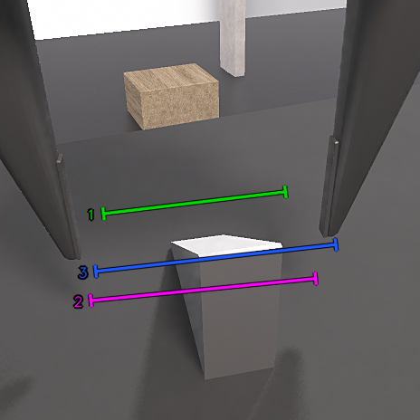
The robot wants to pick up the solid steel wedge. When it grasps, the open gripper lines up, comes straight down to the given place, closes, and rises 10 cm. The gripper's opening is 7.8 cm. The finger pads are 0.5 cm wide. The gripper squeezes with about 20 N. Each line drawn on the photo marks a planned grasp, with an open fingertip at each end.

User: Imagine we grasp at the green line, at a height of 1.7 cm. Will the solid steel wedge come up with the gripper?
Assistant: No.
